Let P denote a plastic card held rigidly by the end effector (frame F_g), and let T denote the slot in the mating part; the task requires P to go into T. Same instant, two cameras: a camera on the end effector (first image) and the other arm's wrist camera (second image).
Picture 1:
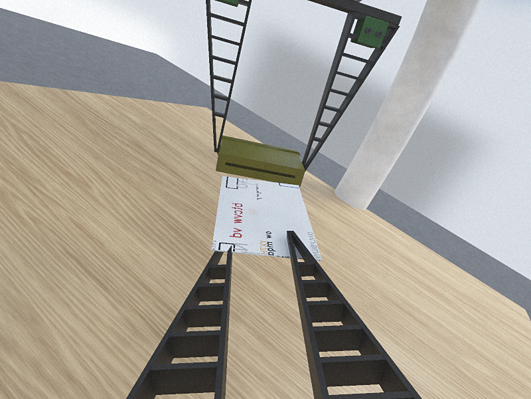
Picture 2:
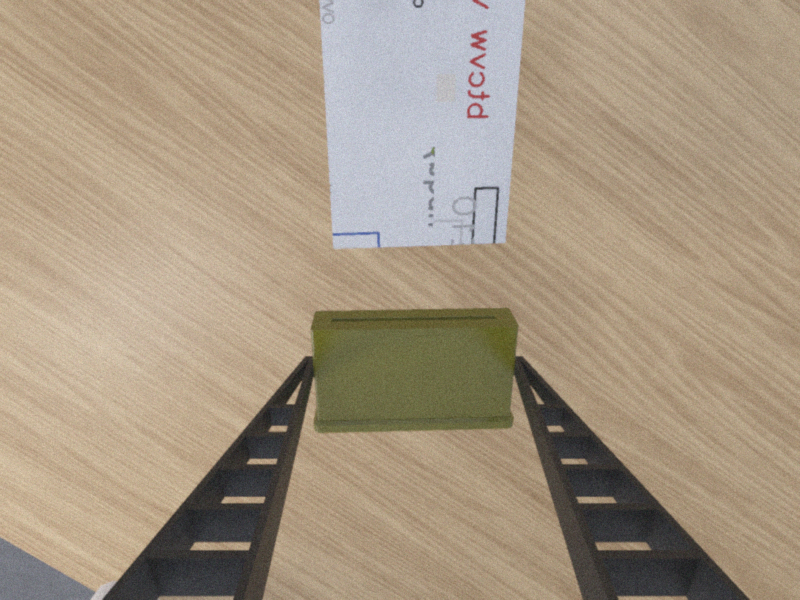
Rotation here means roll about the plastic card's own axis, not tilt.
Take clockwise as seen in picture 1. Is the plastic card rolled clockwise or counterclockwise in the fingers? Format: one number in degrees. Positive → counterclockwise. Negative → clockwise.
-8.9

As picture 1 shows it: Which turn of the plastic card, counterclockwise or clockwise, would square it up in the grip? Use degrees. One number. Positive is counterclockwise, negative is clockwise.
8.9

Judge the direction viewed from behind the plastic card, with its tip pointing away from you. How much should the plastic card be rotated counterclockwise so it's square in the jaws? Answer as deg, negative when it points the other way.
8.9

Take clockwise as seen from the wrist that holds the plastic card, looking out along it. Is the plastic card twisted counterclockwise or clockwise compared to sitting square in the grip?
clockwise
